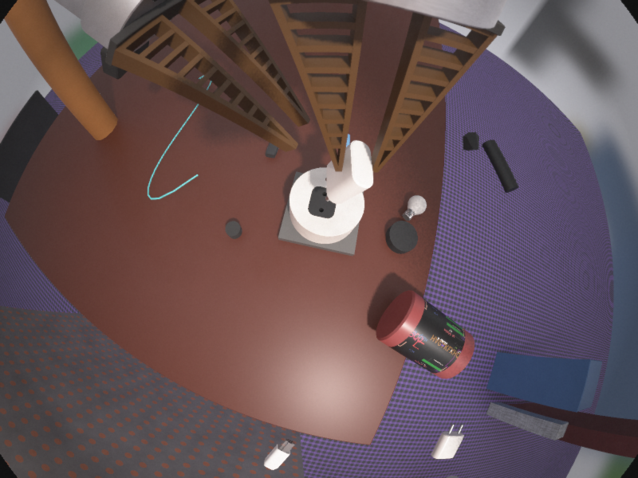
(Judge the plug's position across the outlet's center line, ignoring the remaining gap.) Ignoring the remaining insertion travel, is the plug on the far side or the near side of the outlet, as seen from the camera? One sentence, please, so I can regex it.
It is on the near side.

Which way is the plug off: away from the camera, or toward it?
toward

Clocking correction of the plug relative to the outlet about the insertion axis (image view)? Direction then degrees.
CW 12 deg

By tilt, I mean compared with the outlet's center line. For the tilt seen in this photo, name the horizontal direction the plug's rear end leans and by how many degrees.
Right, 20°
